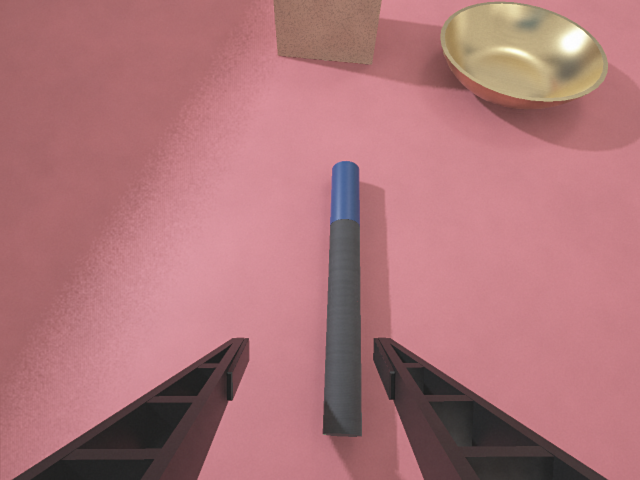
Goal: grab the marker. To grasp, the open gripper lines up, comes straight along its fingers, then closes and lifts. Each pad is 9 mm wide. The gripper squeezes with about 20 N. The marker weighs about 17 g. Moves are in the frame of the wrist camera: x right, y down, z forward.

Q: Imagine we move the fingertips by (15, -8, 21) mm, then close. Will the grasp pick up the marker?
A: No.
